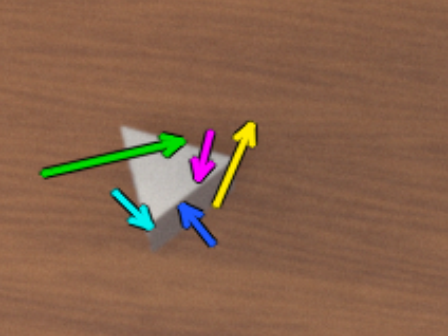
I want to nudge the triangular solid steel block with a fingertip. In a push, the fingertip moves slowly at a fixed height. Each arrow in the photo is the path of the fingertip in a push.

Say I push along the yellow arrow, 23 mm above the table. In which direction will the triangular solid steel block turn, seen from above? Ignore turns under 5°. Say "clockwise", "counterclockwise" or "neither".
counterclockwise

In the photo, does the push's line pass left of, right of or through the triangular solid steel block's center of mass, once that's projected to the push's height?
Right of it

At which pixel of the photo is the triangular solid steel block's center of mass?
(169, 184)
